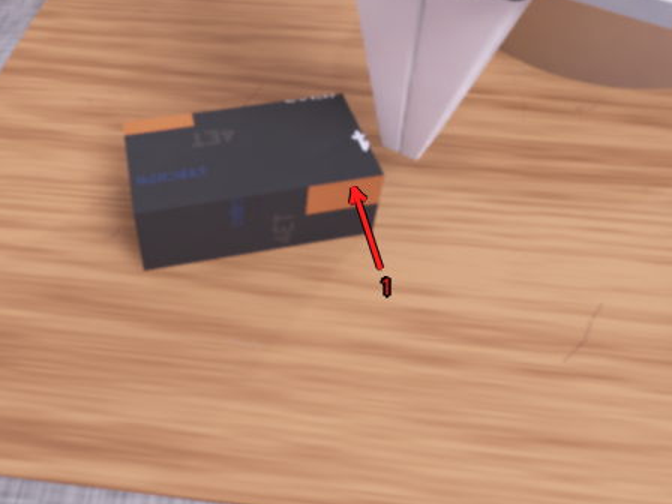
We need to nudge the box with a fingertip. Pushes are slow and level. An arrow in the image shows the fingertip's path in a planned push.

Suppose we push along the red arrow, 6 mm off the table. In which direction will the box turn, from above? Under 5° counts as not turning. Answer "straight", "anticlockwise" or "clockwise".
anticlockwise
